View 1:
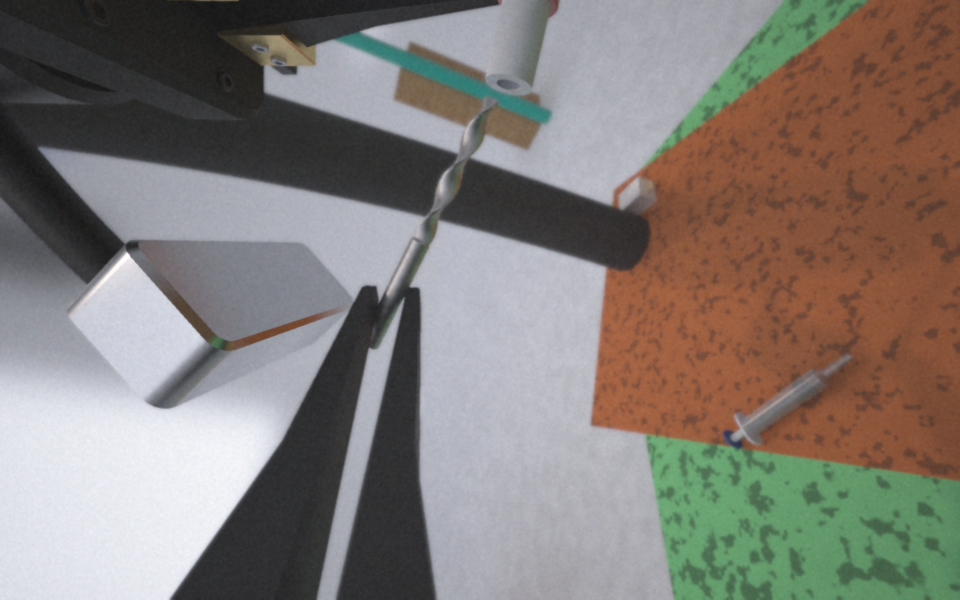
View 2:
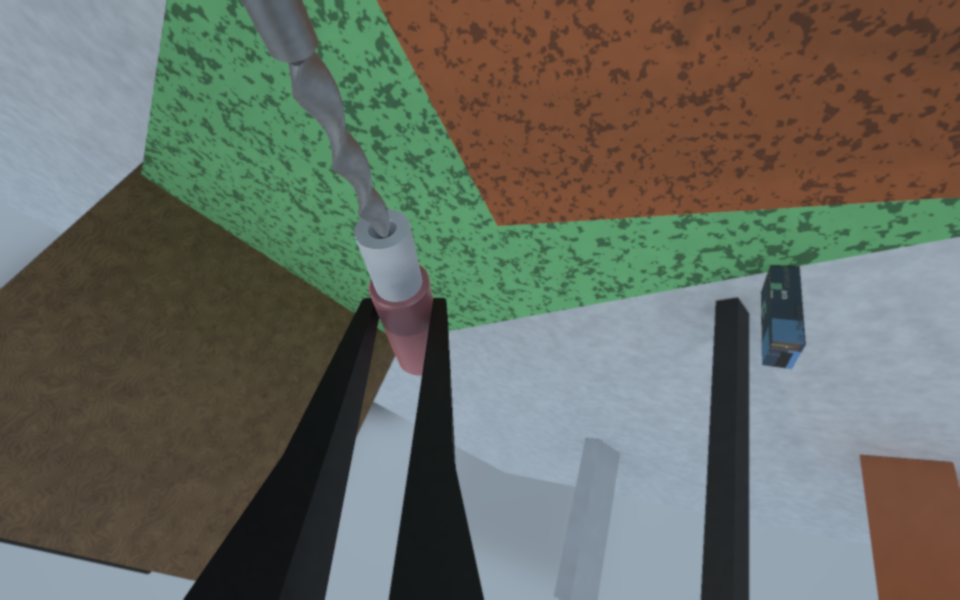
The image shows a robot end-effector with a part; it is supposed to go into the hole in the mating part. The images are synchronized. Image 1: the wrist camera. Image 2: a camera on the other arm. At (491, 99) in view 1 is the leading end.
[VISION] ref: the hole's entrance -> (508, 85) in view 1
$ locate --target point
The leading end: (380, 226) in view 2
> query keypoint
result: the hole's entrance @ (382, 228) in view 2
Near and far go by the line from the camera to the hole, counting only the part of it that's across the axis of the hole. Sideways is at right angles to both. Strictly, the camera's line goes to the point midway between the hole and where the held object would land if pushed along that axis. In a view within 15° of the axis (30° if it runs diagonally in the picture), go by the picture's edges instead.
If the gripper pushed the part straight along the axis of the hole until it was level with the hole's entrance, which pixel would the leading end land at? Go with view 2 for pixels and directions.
(384, 239)

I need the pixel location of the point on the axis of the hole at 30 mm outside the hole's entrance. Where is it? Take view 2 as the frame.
(329, 58)

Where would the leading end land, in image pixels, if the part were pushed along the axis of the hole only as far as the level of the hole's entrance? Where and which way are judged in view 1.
(495, 84)

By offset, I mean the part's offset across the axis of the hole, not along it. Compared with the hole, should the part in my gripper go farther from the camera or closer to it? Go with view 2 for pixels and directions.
It should go farther from the camera.

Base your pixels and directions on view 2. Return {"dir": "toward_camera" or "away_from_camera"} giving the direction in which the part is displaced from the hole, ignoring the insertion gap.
{"dir": "toward_camera"}

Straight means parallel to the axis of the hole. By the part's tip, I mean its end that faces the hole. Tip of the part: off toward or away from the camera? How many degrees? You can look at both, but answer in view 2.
Away, 15°

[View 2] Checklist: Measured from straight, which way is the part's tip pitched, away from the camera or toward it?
The tip is pitched 15° away from the camera.

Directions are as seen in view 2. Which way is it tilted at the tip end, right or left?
right

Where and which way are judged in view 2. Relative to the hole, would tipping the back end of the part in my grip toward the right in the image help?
Yes

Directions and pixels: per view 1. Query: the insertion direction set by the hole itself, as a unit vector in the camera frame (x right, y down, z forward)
[0.22, -0.97, -0.11]

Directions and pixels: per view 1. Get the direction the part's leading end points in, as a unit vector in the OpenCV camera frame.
[0.47, -0.87, -0.14]

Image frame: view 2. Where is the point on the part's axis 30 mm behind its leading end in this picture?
(312, 84)

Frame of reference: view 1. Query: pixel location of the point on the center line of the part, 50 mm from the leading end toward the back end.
(390, 301)

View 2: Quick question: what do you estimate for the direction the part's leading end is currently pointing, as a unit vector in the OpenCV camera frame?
[0.01, 0.35, 0.94]
